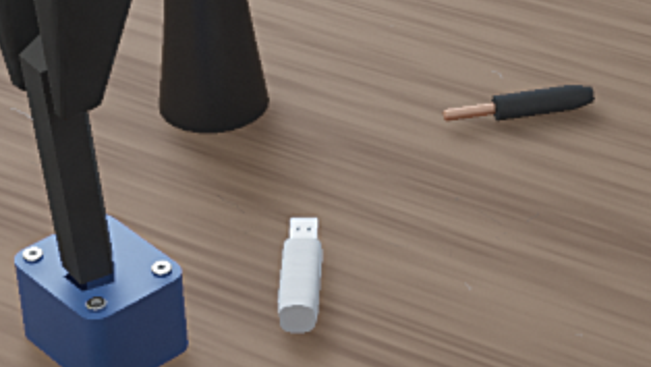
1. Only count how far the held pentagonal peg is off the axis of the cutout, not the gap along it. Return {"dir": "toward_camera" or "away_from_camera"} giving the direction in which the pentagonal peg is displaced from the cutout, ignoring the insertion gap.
{"dir": "away_from_camera"}
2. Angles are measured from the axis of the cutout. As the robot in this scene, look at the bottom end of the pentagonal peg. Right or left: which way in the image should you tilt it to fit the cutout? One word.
left
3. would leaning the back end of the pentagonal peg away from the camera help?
yes
